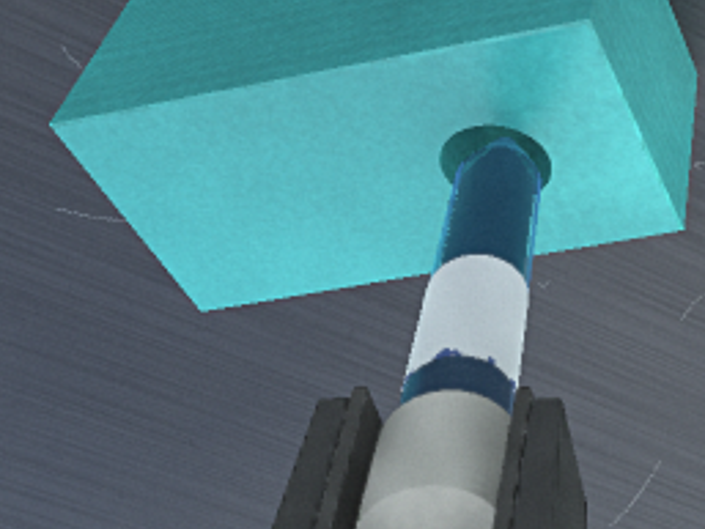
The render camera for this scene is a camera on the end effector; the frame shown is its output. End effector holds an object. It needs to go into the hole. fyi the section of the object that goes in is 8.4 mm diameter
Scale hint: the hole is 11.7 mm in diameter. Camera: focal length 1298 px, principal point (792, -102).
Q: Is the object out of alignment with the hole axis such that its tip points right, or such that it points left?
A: Left
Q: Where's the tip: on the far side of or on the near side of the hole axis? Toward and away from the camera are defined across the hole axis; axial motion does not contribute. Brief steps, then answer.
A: Tip at (505, 145), hole at (495, 165)
Gap along the axis ≈ 0.5 mm
Pushed straight in, it lands at (506, 142)
Its miss has a component of 24.5 px to the near side
Scale that way ≈ 6.65 px/mm
Offset = 24.5 / 6.65 = 3.7 mm
Final answer: Near side
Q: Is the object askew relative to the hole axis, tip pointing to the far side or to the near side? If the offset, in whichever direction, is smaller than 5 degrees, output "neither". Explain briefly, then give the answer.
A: If it were straight, the object would be seen about 47° from end-on
It's seen about 30° from end-on
Its rear end leans 47 - 30 = 17° to the near side, so its tip points to the far side
Final answer: Far side
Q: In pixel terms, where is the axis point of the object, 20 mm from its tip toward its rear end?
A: (484, 259)
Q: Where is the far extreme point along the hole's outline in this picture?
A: (486, 201)
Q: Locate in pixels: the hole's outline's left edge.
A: (439, 153)
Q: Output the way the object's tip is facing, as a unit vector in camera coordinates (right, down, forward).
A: [-0.12, -0.33, 0.94]
